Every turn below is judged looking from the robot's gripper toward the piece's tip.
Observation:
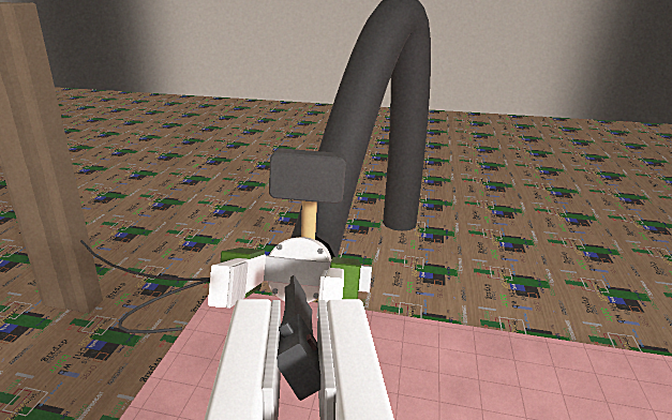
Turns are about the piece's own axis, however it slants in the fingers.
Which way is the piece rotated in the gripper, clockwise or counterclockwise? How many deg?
counterclockwise, 31°
